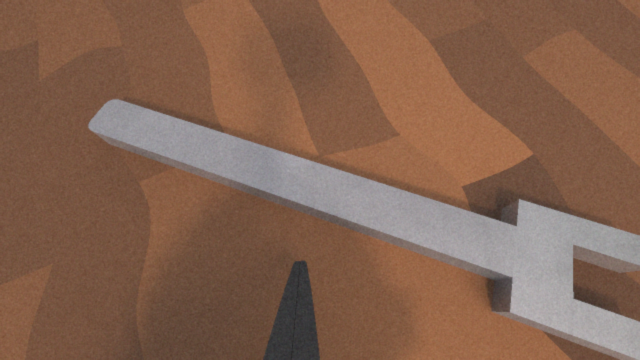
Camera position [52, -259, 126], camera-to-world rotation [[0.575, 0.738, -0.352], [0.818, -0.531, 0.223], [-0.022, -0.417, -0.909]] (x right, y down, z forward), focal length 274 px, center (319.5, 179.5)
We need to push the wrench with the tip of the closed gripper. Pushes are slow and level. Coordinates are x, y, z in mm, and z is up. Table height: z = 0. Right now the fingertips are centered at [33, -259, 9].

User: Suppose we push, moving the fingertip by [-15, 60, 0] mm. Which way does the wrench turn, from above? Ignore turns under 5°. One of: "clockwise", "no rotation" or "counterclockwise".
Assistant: no rotation

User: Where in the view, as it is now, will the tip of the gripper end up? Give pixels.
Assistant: [387, 162]
